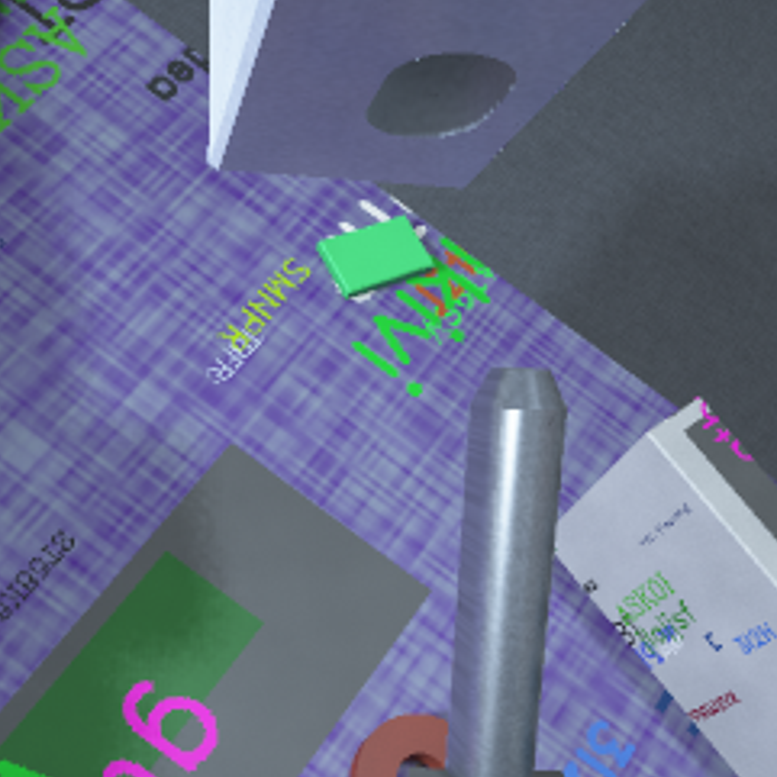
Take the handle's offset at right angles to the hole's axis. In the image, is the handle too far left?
No
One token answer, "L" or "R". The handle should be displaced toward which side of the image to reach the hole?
L
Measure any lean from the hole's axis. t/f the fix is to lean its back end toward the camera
true
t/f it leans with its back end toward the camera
false
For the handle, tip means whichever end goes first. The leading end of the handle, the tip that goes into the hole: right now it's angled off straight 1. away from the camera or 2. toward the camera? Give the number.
2
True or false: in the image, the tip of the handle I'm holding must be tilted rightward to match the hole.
False
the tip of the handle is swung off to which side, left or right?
right
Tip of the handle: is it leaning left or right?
Right.
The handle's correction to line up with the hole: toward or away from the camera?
Toward
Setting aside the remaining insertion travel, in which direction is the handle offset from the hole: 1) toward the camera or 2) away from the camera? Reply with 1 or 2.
2
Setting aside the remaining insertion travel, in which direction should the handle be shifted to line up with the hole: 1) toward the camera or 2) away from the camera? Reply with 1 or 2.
1
